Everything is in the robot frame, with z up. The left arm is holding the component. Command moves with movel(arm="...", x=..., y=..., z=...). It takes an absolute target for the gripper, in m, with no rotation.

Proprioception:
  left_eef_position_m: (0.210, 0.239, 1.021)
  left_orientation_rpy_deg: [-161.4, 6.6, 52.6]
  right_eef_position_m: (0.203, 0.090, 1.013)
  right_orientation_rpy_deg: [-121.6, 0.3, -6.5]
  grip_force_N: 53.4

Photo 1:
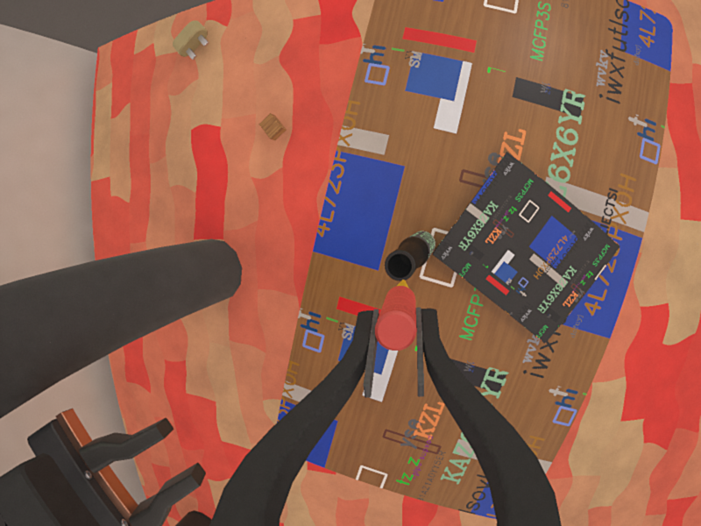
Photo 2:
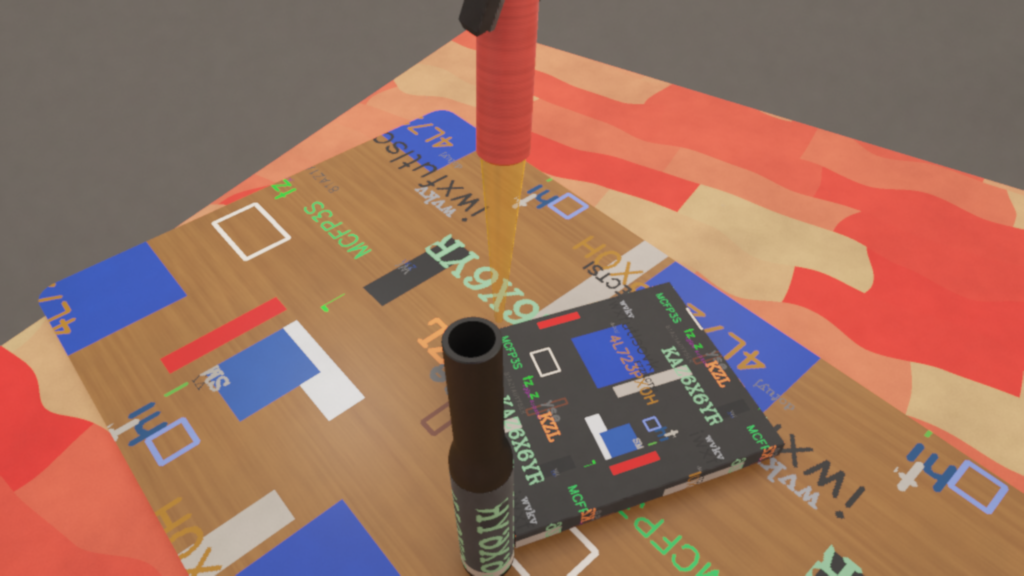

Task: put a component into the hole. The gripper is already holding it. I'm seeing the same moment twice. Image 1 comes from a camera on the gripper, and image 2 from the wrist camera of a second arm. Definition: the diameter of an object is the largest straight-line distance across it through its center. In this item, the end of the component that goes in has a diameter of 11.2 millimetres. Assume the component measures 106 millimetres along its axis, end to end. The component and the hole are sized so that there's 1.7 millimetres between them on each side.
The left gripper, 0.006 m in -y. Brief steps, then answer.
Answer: Now at (0.210, 0.239, 1.021)
Move by (0.000, -0.006, 0.000)
x: 0.210 + 0.000 = 0.210
y: 0.239 - 0.006 = 0.233
z: 1.021 + 0.000 = 1.021
=> movel(arm="left", x=0.210, y=0.233, z=1.021)
